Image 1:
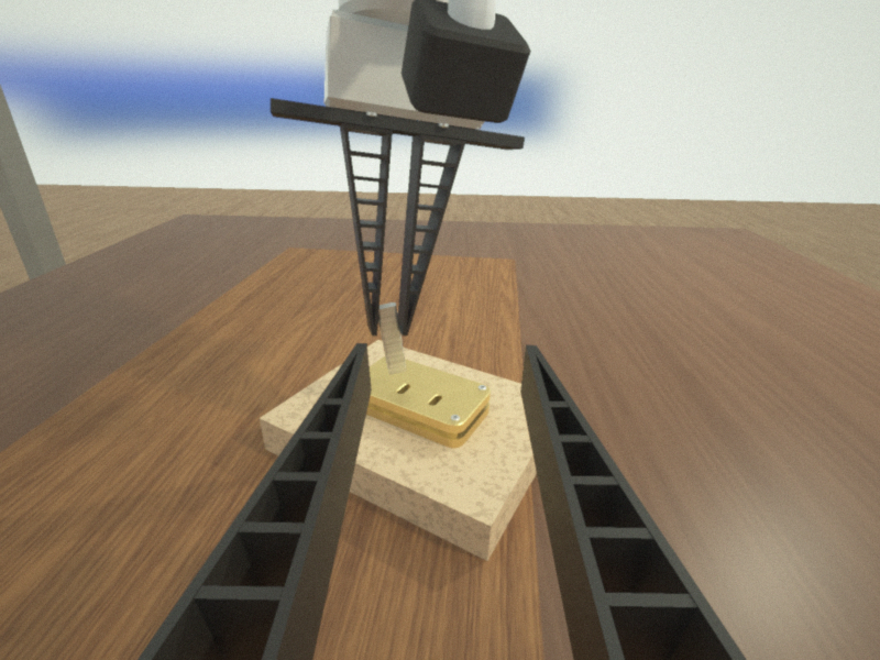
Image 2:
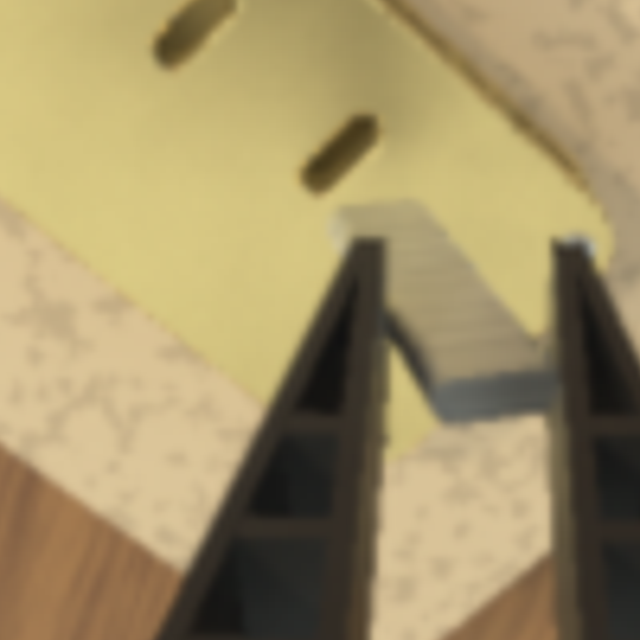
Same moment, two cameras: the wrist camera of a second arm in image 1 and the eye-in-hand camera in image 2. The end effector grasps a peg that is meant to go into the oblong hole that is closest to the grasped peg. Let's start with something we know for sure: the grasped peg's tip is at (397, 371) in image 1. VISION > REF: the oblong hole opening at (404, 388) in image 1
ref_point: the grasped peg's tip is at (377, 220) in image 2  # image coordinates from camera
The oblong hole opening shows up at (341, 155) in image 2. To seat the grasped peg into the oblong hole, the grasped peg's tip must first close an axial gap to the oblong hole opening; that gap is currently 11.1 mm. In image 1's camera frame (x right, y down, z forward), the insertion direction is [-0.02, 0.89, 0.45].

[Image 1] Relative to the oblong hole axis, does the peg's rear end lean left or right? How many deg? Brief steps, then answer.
Tip at (397, 371)
30 mm back along its center line: (390, 330)
If it were straight, that would be at (396, 325)
The difference has a component of 5.9 px left
At about 1.8 px/mm, that's 5.9 / 1.8 = 3.3 mm
Its rear end leans asin(3.3 / 30) = 6° that way, so its tip points right
Answer: left, 6°
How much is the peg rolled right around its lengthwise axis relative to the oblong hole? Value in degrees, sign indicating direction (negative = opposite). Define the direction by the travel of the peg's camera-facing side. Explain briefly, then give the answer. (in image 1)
Across its tip, its midline runs from (388, 373) to (406, 368)
Matched to the oblong hole, that would run from (392, 376) to (402, 365)
So it's rolled about 44° left
Answer: -44
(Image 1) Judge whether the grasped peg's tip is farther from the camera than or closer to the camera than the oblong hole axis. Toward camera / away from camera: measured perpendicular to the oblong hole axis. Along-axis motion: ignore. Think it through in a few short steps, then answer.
Image 1: tip at (397, 371), oblong hole at (404, 388)
Image 2: tip at (377, 220), oblong hole at (341, 155)
Let g be the gap along the axis, d the offset away from image 1's camera, and s the offset to the right in image 1
s ≈ -3.6 mm
In image 1 it looks 10.5 mm out along the axis: 0.83 g + 0.56 d = 10.5
In image 2 it looks 7.3 mm out along the axis: 0.39 g + 0.89 d - 0.25 s = 7.3
Solving: g = 11.1 mm, d = 2.3 mm
Answer: farther
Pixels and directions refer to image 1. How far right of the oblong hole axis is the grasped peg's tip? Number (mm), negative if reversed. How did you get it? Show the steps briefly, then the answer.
Tip at (397, 371), oblong hole at (404, 388)
Gap along the axis ≈ 11.1 mm
Pushed straight in, it lands at (397, 386)
Its miss has a component of 6.1 px left
Scale that way ≈ 1.67 px/mm
Offset = 6.1 / 1.67 = 3.7 mm
Answer: -3.7
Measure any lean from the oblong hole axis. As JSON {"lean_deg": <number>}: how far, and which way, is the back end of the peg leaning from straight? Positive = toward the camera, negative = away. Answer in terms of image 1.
{"lean_deg": 9}
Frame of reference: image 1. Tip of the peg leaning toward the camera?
No
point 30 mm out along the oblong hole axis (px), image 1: (403, 344)
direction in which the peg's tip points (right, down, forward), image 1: [0.08, 0.81, 0.59]
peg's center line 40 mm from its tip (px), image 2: (478, 366)
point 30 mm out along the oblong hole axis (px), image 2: (357, 280)
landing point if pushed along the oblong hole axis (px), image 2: (370, 178)
